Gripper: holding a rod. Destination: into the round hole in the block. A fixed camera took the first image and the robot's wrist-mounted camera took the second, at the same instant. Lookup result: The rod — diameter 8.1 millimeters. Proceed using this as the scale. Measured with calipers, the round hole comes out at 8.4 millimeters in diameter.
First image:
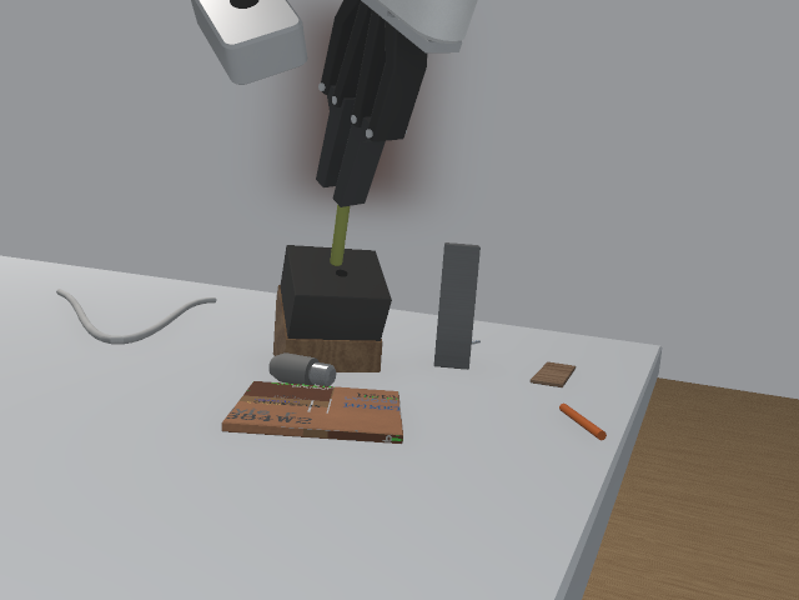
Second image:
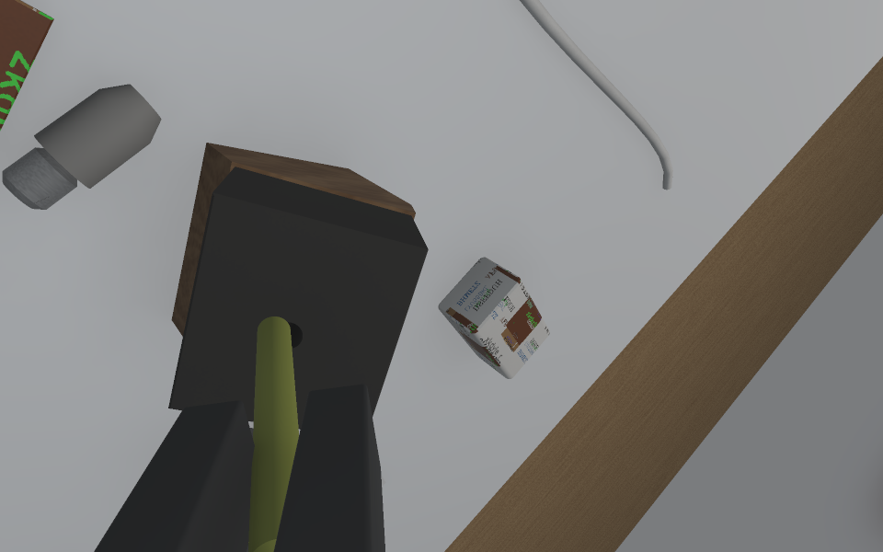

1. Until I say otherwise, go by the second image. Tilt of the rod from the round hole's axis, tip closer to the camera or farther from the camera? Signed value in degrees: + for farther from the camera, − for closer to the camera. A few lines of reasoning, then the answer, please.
Tip at x=273, y=329
50 mm back along its center line: x=276, y=449
If it were straight, that would be at x=247, y=455
The difference has a component of 8.1 px closer to the camera
At about 4.75 px/mm, that's 8.1 / 4.75 = 1.7 mm
Its rear end leans asin(1.7 / 50) = 2° that way, so its tip points farther from the camera
So: 2
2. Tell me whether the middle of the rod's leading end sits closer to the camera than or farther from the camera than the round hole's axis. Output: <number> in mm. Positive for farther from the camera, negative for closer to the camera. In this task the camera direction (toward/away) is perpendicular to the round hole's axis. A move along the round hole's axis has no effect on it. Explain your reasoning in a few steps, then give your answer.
The second image: tip at x=273, y=329, round hole at x=287, y=335
The first image: tip at x=335, y=263, round hole at x=341, y=273
Let g be the gap along the axis, d the offset away from the second image's camera, and s the offset to the right in the second image
s ≈ -3.7 mm
In the second image it looks -1.3 mm out along the axis: 0.46 g + 0.89 d + 0.02 s = -1.3
In the first image it looks 5.2 mm out along the axis: 0.82 g + 0.19 d + 0.54 s = 5.2
Solving: g = 10.3 mm, d = -6.7 mm
So: -6.7
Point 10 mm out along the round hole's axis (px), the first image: x=344, y=261
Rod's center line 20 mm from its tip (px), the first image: x=339, y=237
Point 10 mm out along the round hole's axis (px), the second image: x=284, y=353
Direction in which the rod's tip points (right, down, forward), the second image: [-0.28, -0.34, 0.90]
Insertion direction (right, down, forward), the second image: [-0.18, -0.36, 0.92]
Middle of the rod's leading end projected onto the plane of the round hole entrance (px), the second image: x=277, y=312
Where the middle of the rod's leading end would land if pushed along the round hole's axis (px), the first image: x=333, y=276
